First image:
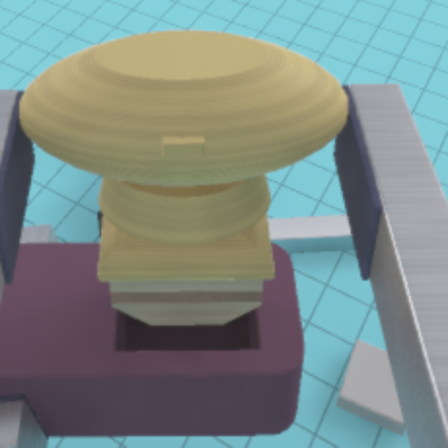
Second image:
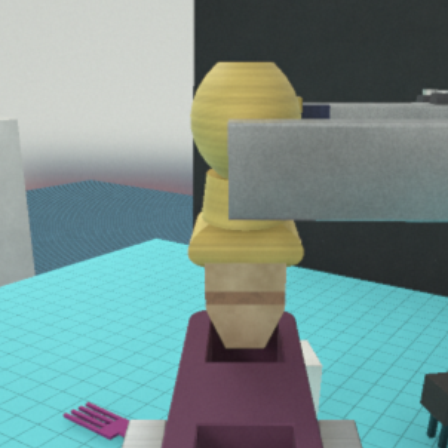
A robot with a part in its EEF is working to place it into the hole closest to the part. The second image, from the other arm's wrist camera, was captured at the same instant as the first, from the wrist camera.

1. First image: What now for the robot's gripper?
It's lined up and straight, so slide it straight in.
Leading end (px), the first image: [186, 303]
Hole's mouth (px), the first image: [186, 305]
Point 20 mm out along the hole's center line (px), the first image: [185, 245]
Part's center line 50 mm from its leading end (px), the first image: [183, 135]
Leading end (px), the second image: [244, 336]
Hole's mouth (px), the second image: [244, 339]
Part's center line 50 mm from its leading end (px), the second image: [245, 148]
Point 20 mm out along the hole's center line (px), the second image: [245, 270]
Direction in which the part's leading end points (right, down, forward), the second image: [0.00, 0.91, 0.42]
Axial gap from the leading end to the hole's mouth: 0.8 mm
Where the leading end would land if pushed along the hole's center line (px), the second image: [244, 339]
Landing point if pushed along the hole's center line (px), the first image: [186, 305]
